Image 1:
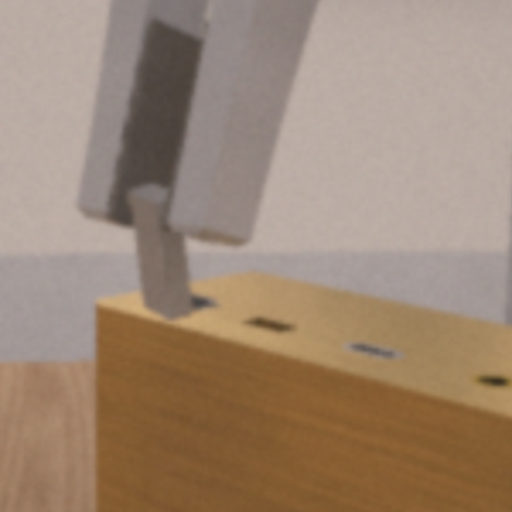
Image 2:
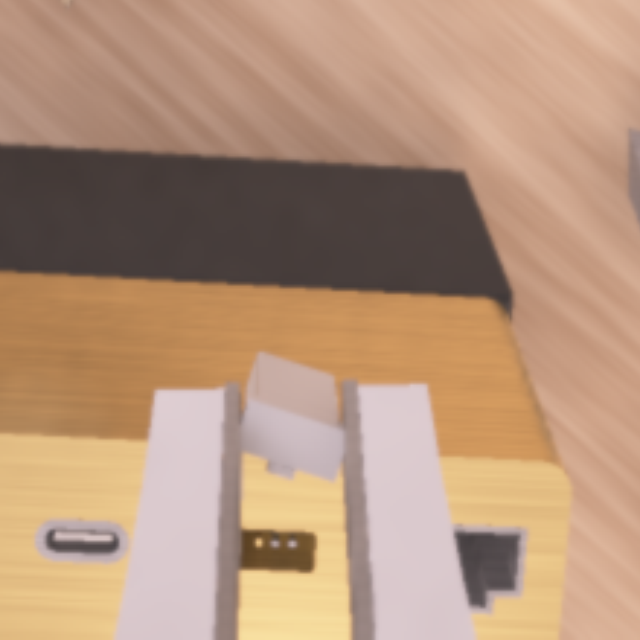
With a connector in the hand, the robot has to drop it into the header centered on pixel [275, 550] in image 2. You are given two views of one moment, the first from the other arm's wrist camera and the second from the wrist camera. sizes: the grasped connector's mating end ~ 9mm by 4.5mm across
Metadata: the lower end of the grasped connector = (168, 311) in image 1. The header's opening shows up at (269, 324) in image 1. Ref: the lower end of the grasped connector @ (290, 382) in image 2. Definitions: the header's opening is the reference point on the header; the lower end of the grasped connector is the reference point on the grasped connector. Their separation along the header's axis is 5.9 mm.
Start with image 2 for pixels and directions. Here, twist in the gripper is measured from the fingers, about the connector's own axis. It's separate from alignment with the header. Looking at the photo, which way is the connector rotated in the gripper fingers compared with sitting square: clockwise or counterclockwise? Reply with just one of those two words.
clockwise
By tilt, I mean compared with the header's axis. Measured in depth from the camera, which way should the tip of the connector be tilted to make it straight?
Toward the camera
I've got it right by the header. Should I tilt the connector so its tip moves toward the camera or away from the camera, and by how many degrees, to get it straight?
Tip toward the camera, 10°
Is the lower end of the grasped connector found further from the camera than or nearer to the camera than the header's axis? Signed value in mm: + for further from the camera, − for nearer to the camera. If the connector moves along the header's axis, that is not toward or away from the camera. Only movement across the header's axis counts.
-23.4
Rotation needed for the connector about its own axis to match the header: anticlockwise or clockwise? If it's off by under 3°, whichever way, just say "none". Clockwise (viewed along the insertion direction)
anticlockwise
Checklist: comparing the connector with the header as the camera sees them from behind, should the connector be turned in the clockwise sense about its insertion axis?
No
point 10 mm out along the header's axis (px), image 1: (271, 267)
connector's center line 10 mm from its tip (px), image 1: (161, 251)
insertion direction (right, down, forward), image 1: [-0.01, 0.98, 0.18]
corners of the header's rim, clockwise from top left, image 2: (235, 528), (317, 532), (314, 573), (233, 569)
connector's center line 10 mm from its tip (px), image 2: (291, 410)
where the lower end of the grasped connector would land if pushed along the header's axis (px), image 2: (290, 358)
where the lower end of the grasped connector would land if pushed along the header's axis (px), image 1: (168, 347)
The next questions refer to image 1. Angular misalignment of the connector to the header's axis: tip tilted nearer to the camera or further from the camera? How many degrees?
7° further
